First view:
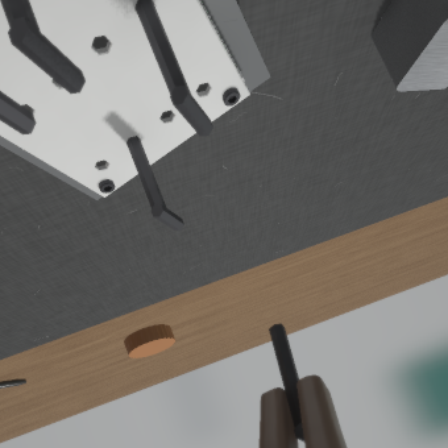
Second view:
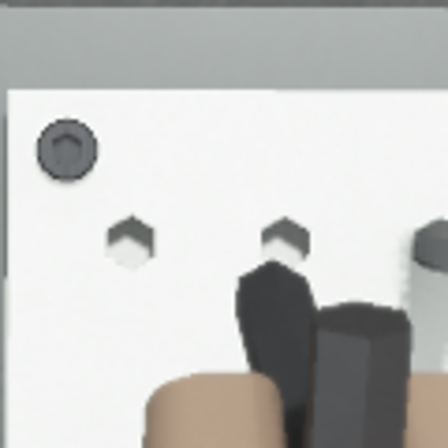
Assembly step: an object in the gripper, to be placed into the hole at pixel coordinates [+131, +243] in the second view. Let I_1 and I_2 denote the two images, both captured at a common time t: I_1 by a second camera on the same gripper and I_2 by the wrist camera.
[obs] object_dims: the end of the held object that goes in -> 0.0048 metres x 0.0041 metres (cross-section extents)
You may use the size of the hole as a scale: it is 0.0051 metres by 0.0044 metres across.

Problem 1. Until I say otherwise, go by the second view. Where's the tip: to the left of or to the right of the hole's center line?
Right

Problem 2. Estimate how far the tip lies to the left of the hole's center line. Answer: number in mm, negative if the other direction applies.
-7.2

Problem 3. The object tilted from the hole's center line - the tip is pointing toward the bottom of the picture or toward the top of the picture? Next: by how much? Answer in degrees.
18° up
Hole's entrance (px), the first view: (203, 90)
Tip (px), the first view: (276, 327)
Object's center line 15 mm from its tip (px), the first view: (288, 373)
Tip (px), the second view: (270, 294)
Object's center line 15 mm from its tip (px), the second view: (300, 397)
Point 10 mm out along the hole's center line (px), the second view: (132, 247)
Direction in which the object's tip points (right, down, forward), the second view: [0.00, -0.39, 0.92]
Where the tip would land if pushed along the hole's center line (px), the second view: (209, 245)
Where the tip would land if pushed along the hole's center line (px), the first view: (184, 103)

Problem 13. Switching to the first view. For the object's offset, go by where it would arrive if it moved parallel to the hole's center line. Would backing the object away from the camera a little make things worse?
Yes
